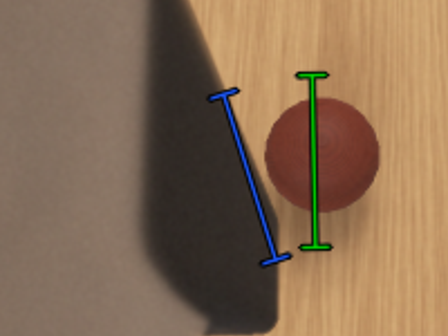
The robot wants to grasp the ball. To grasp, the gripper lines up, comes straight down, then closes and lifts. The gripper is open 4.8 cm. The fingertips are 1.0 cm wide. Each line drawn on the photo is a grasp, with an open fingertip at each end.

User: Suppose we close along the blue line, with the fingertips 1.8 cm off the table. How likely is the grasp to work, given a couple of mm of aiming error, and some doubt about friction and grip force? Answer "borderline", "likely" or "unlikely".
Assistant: unlikely
